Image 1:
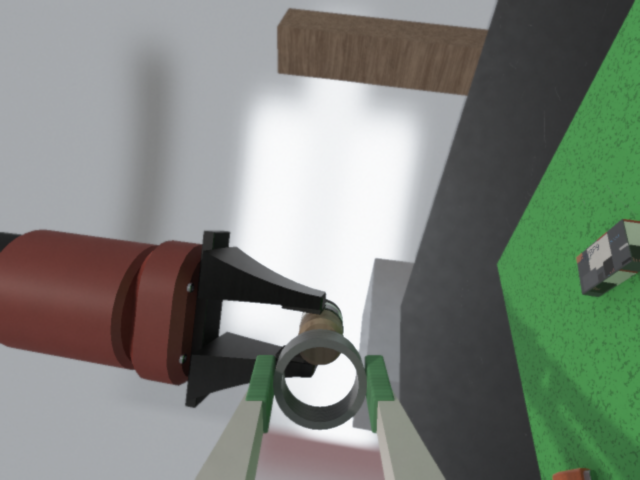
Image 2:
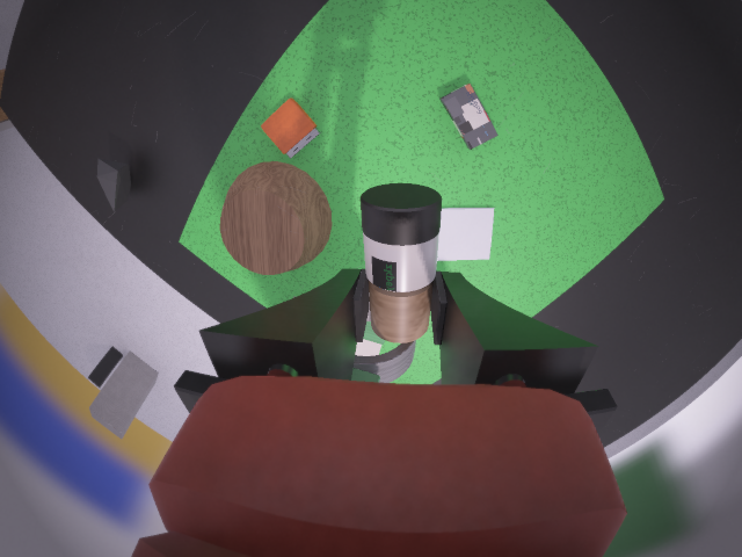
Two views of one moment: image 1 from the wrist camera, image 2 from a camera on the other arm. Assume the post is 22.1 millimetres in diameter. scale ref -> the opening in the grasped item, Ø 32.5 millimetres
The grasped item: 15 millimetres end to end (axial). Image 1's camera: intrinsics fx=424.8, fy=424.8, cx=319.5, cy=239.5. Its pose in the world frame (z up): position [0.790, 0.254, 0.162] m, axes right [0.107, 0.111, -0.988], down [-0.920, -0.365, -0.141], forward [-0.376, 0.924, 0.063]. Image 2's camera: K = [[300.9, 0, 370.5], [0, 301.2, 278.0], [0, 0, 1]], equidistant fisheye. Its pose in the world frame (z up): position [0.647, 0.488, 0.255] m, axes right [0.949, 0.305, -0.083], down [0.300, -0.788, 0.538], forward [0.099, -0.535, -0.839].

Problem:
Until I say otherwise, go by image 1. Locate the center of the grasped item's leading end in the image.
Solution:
[319, 371]
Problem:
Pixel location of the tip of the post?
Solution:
[320, 343]
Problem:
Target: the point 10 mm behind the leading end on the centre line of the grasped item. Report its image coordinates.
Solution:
[319, 380]
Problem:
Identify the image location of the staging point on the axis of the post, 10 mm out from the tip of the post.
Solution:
[319, 349]
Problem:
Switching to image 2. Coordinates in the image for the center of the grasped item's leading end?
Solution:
[367, 323]
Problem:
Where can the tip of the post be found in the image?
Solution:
[399, 325]
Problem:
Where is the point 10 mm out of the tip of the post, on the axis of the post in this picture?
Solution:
[399, 343]
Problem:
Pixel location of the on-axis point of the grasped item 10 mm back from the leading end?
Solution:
[368, 340]
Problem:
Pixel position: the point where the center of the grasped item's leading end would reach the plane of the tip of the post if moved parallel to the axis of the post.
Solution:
[367, 322]
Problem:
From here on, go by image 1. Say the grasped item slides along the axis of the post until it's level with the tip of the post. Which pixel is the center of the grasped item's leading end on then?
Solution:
[320, 370]
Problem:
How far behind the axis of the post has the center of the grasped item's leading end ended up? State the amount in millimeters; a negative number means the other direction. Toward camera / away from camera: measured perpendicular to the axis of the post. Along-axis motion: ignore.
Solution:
12.8
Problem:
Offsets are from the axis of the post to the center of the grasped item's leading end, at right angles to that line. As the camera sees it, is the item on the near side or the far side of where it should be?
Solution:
the far side
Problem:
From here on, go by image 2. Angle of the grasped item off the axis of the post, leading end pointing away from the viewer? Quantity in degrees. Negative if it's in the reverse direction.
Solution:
-2
